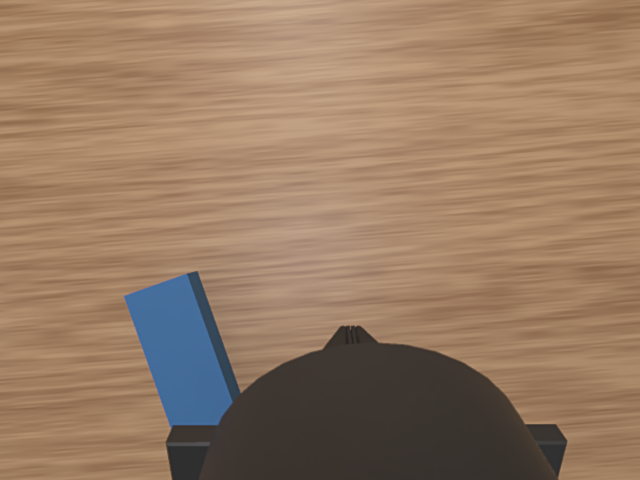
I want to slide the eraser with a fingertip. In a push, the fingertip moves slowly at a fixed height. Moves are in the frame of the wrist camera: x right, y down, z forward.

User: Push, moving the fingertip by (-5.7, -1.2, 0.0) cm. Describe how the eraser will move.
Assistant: It slides, and turns counterclockwise by about 25° (seen from above).

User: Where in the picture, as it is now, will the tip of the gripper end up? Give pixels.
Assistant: (182, 302)

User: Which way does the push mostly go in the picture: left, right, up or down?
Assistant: left

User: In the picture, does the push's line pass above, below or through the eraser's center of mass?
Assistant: Above it
